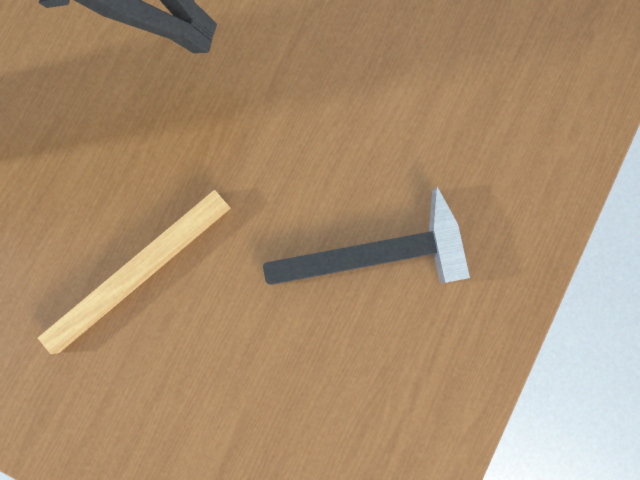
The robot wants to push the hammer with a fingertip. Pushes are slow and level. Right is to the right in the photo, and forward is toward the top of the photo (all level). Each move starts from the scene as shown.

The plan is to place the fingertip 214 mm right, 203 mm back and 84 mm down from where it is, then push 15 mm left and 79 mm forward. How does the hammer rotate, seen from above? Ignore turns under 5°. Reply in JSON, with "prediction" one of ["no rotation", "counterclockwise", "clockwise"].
{"prediction": "counterclockwise"}

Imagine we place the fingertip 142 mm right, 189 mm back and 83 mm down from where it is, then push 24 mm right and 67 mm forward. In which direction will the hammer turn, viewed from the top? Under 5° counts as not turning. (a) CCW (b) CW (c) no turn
b

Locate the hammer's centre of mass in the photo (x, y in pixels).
(436, 245)
